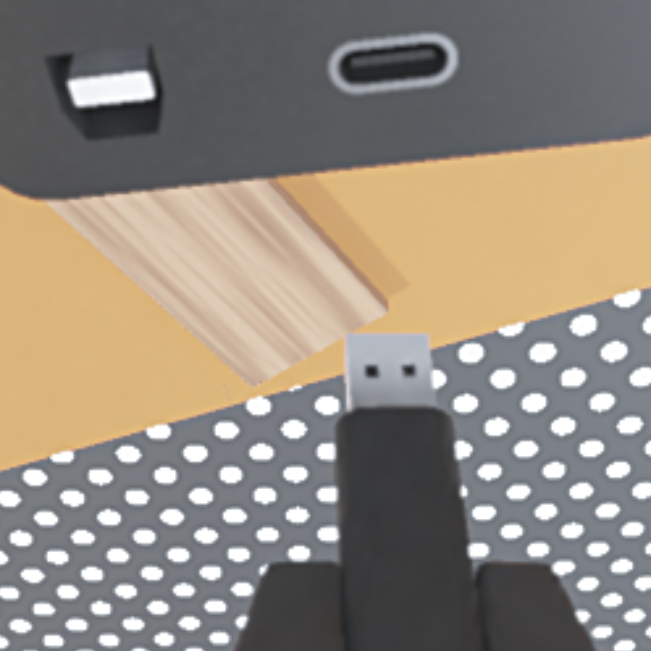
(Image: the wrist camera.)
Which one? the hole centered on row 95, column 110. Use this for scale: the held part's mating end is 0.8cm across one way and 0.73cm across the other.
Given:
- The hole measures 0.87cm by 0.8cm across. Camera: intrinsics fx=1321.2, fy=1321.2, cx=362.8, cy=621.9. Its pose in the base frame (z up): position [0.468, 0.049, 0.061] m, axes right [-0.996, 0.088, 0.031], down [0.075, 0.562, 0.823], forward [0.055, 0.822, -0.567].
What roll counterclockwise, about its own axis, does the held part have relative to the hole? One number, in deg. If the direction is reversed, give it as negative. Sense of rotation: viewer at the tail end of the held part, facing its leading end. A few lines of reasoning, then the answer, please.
Across its leading end, its midline runs from (344, 360) to (425, 360)
Matched to the hole, that would run from (345, 365) to (425, 356)
So it's rolled about 8° clockwise
Answer: -8

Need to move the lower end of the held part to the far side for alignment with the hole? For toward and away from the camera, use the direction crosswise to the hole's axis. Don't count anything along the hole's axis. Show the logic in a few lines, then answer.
Leading end at (385, 360), hole at (110, 95)
Gap along the axis ≈ 1.6 mm
Pushed straight in, it lands at (384, 349)
Its miss has a component of 239.7 px to the far side
Scale that way ≈ 8.89 px/mm
Offset = 239.7 / 8.89 = 27.0 mm
Answer: no

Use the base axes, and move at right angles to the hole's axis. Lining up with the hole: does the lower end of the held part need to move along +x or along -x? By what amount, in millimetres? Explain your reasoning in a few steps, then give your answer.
Move right ≈ -25.0 mm, along [-0.99, 0.17, 0.00]
Move to the far side ≈ -27.0 mm, along [0.17, 0.99, 0.00]
x: -25.0 × -0.99 + -27.0 × 0.17 = 20.2 mm
Answer: +x, 20.2 mm

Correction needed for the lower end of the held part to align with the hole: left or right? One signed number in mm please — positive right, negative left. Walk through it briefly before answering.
Leading end at (385, 360), hole at (110, 95)
Gap along the axis ≈ 1.6 mm
Pushed straight in, it lands at (384, 349)
Its miss has a component of 276.4 px right
Scale that way ≈ 11.05 px/mm
Offset = 276.4 / 11.05 = 25.0 mm
Answer: -25.0

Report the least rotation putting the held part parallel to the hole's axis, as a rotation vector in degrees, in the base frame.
[-3, 1, 0]

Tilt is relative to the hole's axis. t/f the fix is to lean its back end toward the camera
false

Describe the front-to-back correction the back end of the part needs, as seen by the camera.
Leaning away from the camera

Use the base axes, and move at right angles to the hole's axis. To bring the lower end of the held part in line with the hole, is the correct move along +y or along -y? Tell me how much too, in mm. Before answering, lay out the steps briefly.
Move right ≈ -25.0 mm, along [-0.99, 0.17, 0.00]
Move to the far side ≈ -27.0 mm, along [0.17, 0.99, 0.00]
y: -25.0 × 0.17 + -27.0 × 0.99 = -31.0 mm
Answer: -y, 31.0 mm

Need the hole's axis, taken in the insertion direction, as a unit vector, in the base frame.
[0.00, 0.00, -1.00]

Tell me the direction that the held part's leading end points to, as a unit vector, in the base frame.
[0.02, 0.06, -1.00]

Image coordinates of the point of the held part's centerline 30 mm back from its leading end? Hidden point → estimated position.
(405, 594)

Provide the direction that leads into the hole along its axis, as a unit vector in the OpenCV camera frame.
[-0.03, -0.82, 0.57]

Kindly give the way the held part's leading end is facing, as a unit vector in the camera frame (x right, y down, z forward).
[-0.05, -0.79, 0.62]

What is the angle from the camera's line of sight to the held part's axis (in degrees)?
41 deg

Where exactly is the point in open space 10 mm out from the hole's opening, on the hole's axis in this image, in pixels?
(100, 172)

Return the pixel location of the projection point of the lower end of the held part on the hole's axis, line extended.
(108, 106)
